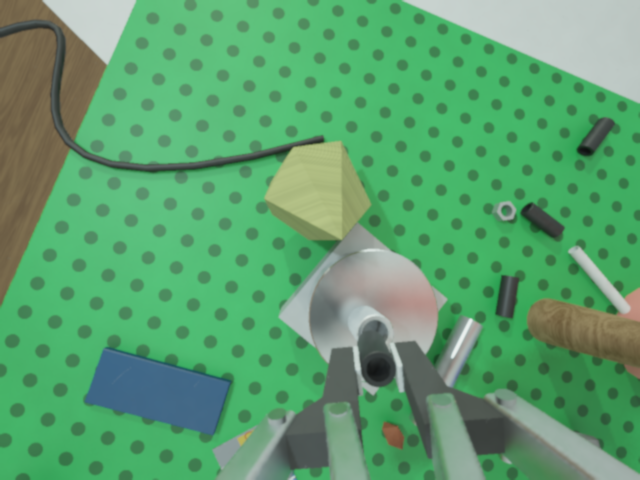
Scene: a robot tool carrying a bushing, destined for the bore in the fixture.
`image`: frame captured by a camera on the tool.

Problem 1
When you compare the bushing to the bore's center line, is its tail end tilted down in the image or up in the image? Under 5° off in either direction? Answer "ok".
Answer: ok
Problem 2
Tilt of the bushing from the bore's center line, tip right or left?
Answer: right
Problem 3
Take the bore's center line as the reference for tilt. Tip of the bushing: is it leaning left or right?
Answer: Right.
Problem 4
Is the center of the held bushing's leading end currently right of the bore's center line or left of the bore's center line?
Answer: left
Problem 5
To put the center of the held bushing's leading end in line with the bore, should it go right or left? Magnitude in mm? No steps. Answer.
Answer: 4.0 mm right
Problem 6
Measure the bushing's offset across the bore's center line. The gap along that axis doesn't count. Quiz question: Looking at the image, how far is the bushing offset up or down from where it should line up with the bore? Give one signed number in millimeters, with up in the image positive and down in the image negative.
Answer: -2.0 mm
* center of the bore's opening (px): (375, 334)
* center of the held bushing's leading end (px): (371, 344)
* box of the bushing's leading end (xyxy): [357, 330, 385, 358]
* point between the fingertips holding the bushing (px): (374, 356)
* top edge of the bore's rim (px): (375, 320)
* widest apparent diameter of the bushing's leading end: 29 px
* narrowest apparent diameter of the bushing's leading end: 28 px
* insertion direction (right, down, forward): [-0.09, 0.05, 0.99]
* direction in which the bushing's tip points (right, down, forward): [0.05, 0.04, 1.00]
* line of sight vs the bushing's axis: 16°
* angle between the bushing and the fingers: 10°
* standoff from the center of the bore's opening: 8.9 mm
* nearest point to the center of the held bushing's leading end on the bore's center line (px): (380, 339)
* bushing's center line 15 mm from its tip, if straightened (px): (380, 355)
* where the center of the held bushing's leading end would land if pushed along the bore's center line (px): (366, 338)
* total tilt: 8°
